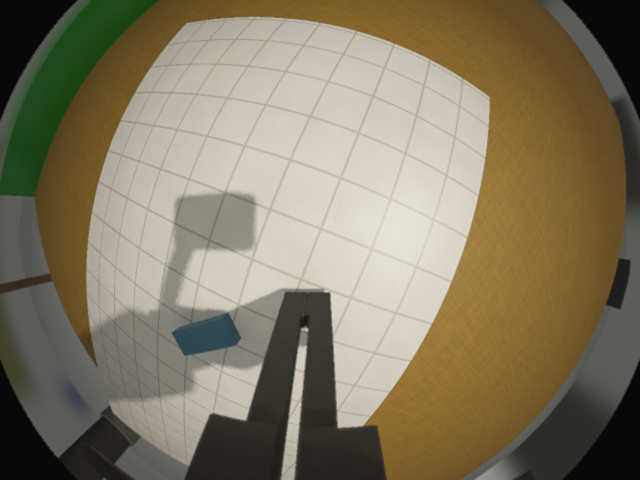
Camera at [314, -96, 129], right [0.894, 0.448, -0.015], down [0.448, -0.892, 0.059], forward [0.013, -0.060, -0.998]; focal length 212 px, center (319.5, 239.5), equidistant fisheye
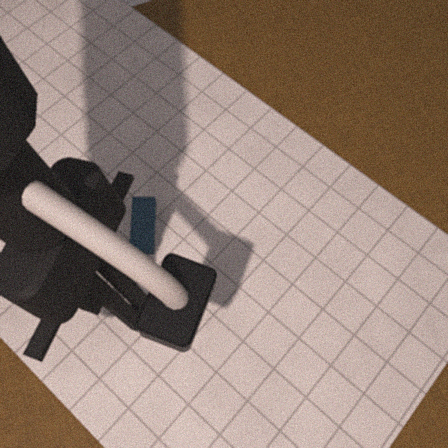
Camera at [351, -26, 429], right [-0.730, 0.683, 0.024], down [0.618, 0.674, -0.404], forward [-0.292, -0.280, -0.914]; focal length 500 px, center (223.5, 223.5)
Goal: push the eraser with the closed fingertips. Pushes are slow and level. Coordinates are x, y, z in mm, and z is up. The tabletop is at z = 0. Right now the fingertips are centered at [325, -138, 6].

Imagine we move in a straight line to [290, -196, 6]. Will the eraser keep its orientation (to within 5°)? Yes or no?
No
